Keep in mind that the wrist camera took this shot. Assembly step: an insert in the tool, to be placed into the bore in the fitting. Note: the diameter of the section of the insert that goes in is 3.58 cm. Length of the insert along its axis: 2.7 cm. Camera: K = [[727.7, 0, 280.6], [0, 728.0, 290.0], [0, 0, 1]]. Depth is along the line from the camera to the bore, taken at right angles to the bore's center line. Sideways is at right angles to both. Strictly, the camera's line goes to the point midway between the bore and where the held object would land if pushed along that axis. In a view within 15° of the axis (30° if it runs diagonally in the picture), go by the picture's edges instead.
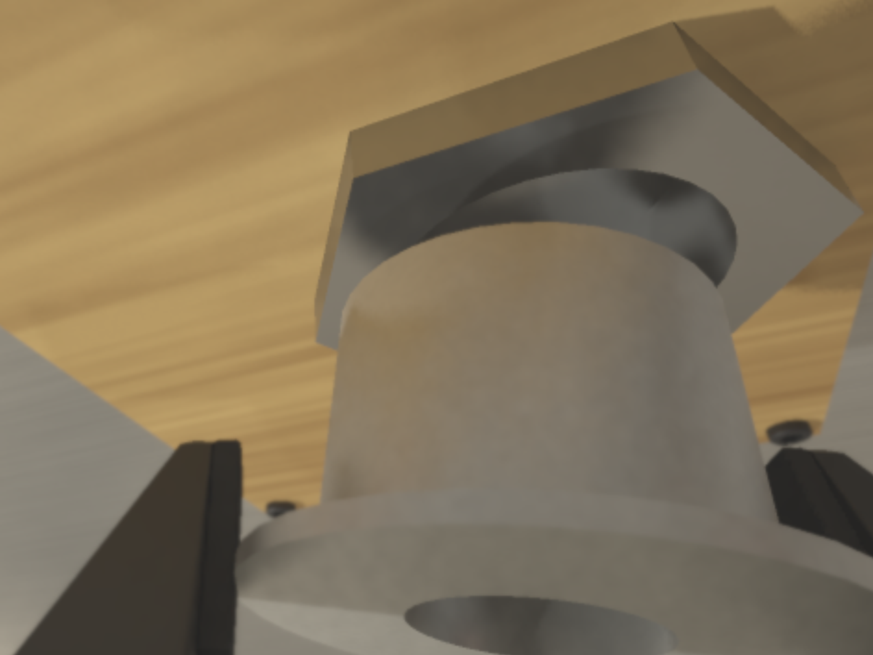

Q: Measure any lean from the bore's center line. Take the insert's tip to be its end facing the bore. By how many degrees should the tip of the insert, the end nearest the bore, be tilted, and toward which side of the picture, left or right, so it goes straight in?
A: 7° to the left
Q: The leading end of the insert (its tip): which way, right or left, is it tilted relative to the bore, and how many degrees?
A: Right, 7°
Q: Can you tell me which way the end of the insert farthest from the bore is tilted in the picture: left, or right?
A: Left
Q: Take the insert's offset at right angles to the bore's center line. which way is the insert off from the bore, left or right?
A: left
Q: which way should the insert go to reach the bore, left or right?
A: right
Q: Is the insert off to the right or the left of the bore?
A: It's off to the left.
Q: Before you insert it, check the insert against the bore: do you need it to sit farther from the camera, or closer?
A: Farther
